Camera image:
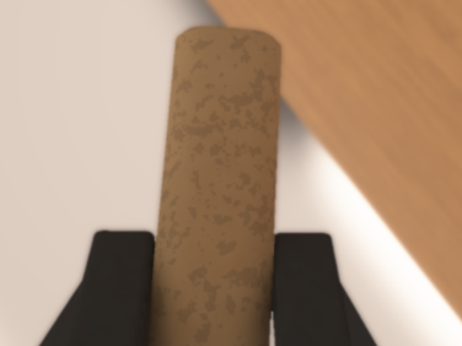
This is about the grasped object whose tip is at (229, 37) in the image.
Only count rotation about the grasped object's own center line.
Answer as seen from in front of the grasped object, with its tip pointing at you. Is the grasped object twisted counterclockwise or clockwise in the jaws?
counterclockwise
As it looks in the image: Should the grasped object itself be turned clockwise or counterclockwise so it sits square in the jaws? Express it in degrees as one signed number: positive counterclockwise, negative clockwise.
4
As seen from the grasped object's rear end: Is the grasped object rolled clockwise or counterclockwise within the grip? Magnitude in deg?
clockwise, 4°
